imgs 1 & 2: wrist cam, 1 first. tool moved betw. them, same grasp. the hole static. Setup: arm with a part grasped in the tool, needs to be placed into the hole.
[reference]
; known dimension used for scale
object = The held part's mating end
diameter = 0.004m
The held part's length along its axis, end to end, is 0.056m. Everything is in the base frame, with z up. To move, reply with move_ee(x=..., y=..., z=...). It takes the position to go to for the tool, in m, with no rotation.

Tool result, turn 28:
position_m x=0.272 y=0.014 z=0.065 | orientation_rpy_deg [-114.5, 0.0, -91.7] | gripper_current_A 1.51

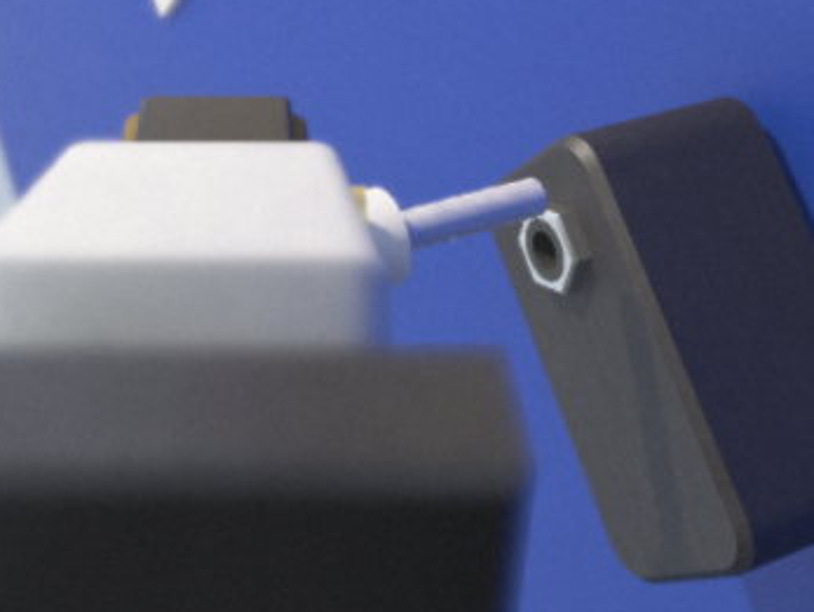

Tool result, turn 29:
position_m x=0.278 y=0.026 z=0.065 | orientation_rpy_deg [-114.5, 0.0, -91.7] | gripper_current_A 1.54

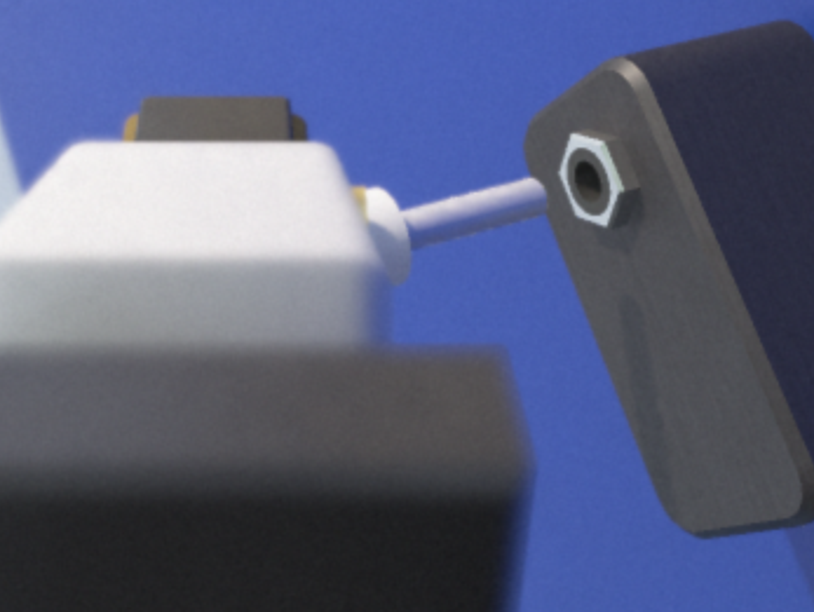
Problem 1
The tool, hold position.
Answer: move_ee(x=0.278, y=0.026, z=0.065)
